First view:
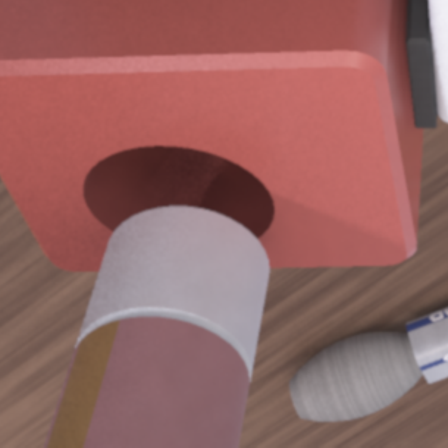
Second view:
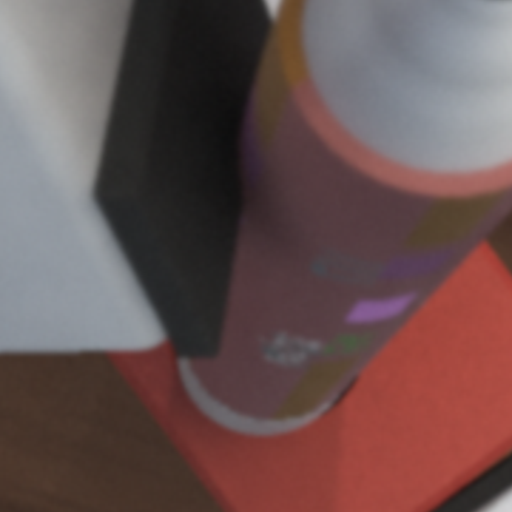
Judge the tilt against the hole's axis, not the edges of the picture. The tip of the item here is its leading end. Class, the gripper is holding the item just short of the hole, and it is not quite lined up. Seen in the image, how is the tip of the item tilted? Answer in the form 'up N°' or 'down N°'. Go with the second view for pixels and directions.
down 5°

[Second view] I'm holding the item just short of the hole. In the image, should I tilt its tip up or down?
Up

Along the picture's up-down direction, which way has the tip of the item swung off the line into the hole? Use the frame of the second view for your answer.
Downward

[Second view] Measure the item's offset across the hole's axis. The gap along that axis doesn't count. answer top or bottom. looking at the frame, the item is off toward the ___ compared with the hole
bottom

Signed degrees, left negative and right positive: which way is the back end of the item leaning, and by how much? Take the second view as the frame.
+9°
